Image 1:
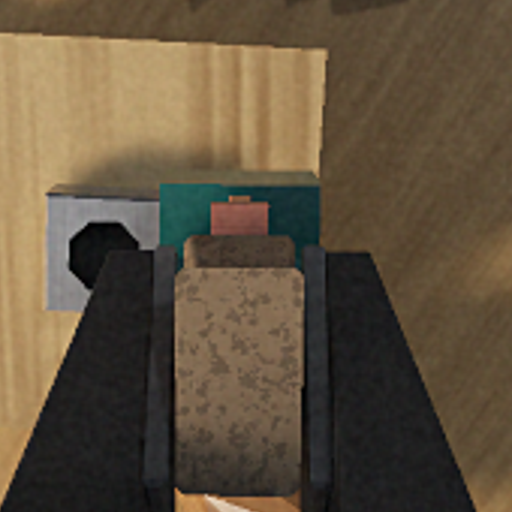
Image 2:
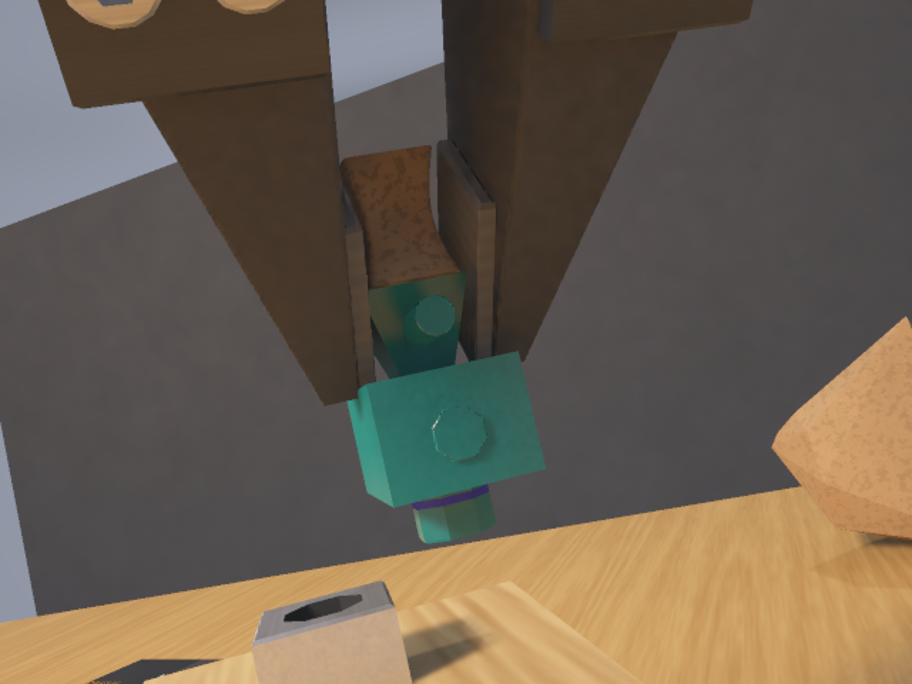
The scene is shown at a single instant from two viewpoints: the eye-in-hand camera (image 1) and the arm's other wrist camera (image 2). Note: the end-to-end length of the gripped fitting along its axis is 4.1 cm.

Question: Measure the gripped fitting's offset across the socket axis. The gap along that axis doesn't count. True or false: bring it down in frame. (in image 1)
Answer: False
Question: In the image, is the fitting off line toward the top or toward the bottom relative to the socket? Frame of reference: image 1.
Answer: Toward the bottom
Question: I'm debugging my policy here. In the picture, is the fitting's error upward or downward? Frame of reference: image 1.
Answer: Downward
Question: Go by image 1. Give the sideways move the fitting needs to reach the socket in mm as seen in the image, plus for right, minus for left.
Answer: -16.0 mm
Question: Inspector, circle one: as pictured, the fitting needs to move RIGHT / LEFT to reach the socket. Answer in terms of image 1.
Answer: Left
